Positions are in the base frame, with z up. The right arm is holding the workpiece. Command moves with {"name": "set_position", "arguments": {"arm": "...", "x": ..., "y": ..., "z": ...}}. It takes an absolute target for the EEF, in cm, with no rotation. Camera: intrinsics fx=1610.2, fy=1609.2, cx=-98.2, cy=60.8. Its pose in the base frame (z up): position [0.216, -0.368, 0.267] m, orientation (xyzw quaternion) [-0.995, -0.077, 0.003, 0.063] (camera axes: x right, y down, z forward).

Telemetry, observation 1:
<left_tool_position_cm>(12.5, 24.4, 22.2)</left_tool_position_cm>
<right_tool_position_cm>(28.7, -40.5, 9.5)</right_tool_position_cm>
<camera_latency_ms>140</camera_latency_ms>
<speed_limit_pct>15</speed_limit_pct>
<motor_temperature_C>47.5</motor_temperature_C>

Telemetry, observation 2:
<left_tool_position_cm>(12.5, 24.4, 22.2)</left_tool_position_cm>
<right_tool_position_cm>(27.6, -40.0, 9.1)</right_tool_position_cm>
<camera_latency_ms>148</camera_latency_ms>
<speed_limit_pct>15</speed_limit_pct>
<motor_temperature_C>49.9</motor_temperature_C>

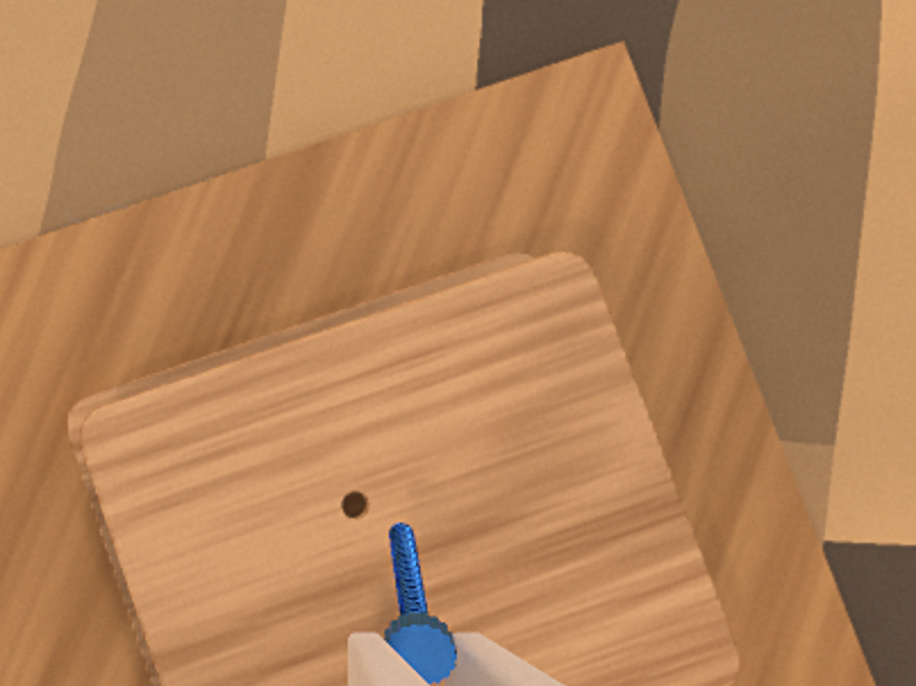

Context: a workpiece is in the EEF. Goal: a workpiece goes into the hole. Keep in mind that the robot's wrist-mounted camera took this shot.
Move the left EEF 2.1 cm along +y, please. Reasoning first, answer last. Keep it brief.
Now at (12.5, 24.4, 22.2)
Move by (0.0, 2.1, 0.0)
x: 12.5 + 0.0 = 12.5
y: 24.4 + 2.1 = 26.5
z: 22.2 + 0.0 = 22.2
=> {"name": "set_position", "arguments": {"arm": "left", "x": 12.5, "y": 26.5, "z": 22.2}}
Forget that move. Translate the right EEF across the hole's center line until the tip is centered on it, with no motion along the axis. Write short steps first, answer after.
Now at (27.6, -40.0, 9.1)
Move by (-0.2, 0.1, 0.0)
x: 27.6 - 0.2 = 27.4
y: -40.0 + 0.1 = -39.9
z: 9.1 + 0.0 = 9.1
=> {"name": "set_position", "arguments": {"arm": "right", "x": 27.4, "y": -39.9, "z": 9.1}}
